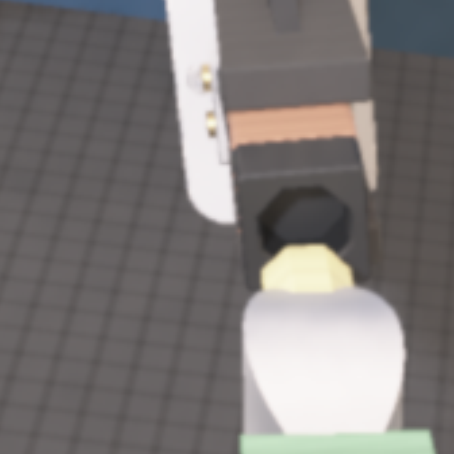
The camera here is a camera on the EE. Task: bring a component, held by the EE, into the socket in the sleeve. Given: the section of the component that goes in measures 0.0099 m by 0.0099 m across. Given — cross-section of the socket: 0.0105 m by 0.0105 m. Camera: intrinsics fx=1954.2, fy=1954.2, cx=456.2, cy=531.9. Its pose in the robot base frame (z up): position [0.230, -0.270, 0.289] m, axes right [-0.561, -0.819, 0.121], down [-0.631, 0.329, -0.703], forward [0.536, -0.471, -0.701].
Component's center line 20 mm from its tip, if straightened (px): (319, 369)

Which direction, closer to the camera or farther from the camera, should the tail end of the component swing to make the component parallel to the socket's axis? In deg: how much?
0°

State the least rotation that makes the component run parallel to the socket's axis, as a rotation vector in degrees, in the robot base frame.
[0, 0, 0]
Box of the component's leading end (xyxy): [264, 246, 346, 320]

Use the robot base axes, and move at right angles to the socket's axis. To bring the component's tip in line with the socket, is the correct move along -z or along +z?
+z
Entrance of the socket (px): (305, 230)

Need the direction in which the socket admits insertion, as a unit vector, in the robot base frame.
[0.87, -0.46, -0.19]
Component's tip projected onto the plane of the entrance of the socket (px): (299, 243)
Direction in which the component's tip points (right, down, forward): [-0.14, -0.56, 0.81]

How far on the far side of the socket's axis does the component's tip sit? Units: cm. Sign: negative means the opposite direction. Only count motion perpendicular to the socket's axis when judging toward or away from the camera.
0.15

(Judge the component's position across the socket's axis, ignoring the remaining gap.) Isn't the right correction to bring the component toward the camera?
Yes
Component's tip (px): (305, 283)
